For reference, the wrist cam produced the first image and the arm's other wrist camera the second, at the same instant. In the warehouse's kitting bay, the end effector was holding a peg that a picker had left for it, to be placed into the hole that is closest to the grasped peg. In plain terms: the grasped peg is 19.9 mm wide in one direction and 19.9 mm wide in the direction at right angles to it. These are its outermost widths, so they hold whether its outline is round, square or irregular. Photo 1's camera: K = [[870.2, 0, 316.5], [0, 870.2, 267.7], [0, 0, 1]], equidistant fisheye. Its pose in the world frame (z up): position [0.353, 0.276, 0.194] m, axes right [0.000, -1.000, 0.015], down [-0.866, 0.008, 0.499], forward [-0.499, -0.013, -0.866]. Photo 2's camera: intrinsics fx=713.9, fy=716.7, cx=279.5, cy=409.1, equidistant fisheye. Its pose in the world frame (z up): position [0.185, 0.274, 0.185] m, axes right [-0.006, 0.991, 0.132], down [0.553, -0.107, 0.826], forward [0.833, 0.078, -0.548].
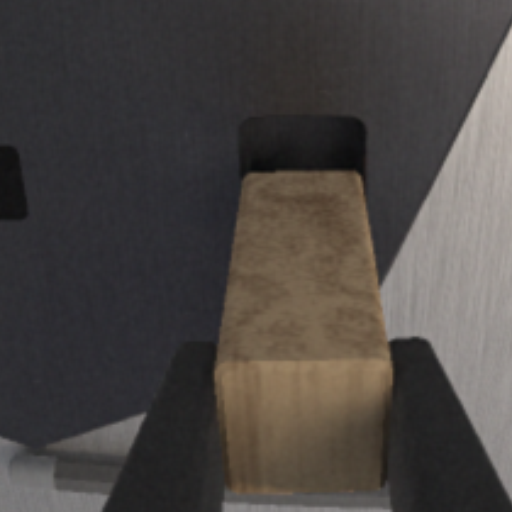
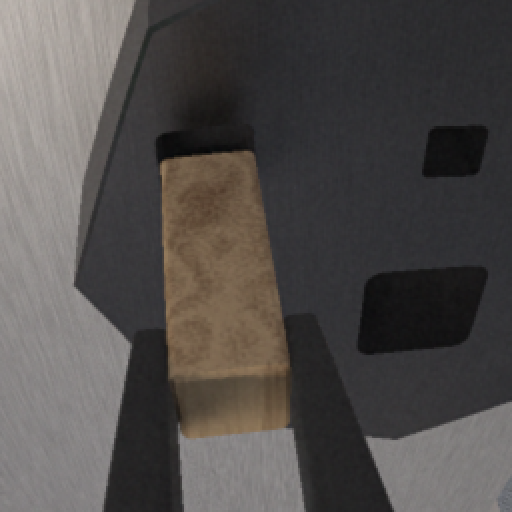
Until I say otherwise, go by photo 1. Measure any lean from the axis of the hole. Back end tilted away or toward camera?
toward
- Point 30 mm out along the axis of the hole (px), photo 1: (303, 255)
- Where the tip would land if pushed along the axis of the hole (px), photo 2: (207, 155)
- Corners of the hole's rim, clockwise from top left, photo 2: (154, 134), (254, 124), (256, 199), (165, 209)
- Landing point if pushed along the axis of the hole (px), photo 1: (302, 193)
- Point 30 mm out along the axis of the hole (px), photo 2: (216, 253)

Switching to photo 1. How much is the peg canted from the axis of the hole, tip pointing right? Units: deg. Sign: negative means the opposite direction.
0
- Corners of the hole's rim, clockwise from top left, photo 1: (238, 118), (365, 116), (363, 229), (244, 231)
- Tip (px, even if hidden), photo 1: (302, 223)
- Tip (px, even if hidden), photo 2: (210, 187)
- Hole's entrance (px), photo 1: (303, 175)

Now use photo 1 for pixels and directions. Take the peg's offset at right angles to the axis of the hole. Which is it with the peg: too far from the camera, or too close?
Too far from the camera, 3.7 mm.

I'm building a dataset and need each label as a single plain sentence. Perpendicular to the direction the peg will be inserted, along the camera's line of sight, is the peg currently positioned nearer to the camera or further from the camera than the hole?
It is positioned further from the camera.
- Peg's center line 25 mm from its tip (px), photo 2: (218, 268)
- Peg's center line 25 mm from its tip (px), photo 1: (303, 295)
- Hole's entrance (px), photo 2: (207, 167)

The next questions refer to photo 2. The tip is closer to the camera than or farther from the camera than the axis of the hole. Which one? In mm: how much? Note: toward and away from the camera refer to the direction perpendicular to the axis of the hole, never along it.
3.7 mm closer
